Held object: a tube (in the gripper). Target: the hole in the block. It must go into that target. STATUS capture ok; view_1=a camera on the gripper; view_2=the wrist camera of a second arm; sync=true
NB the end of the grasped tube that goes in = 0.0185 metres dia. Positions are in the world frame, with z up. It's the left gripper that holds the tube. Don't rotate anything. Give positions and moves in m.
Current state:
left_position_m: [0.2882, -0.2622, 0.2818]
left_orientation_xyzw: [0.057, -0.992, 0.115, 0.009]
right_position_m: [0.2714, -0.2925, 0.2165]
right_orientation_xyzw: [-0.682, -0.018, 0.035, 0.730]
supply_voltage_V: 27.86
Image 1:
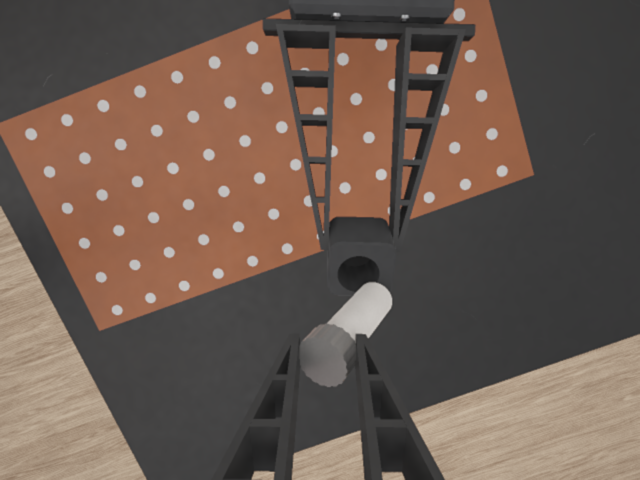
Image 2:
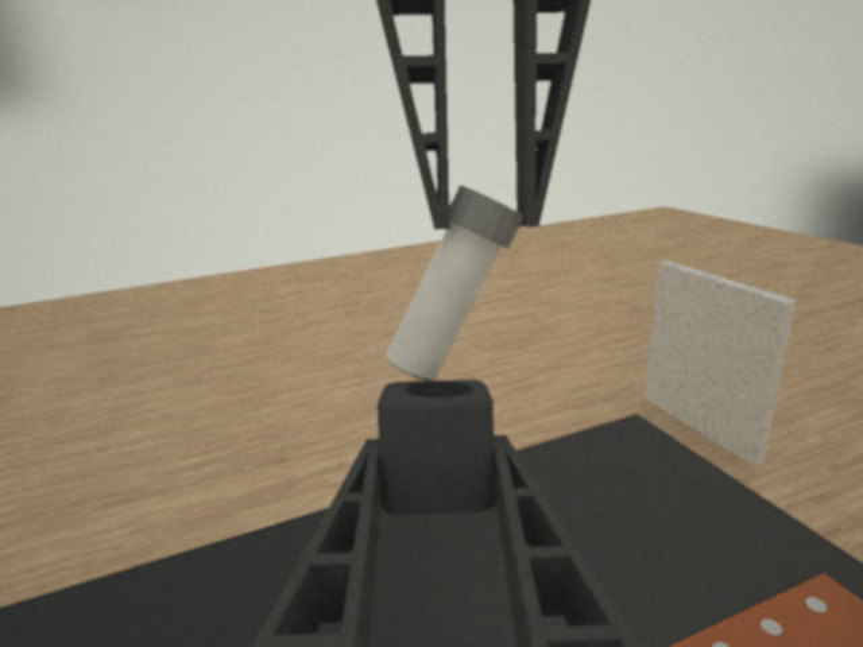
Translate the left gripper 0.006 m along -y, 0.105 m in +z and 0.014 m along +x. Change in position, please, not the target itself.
[0.0140, -0.0060, 0.1050]

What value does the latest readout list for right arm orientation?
[-0.682, -0.018, 0.035, 0.730]
